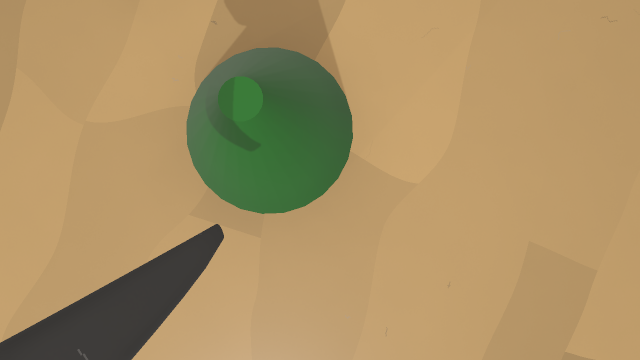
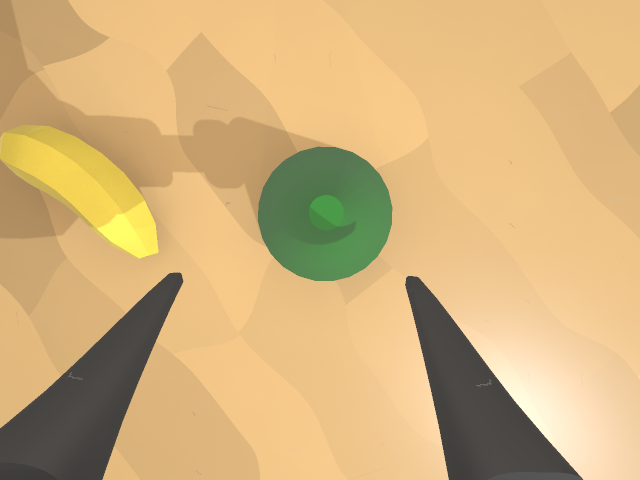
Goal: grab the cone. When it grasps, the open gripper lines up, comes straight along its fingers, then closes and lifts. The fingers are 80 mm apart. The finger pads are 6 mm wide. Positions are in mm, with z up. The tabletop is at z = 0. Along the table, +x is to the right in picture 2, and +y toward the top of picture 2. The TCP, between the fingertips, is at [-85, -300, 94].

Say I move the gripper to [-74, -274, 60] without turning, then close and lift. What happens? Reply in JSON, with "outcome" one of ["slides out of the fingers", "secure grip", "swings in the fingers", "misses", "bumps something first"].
{"outcome": "secure grip"}

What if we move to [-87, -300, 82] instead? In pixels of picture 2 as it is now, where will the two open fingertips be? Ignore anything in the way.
[190, 273] and [395, 276]
